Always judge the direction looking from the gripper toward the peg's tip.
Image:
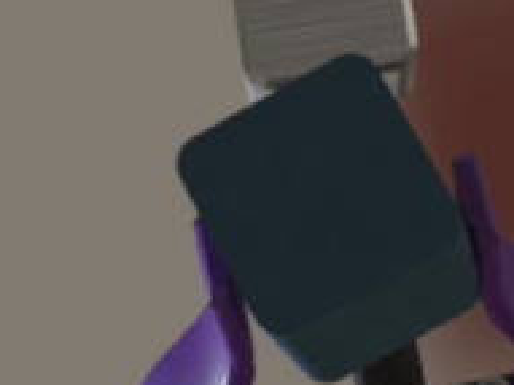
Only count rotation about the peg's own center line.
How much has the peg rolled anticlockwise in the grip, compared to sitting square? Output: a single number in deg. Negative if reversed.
-15
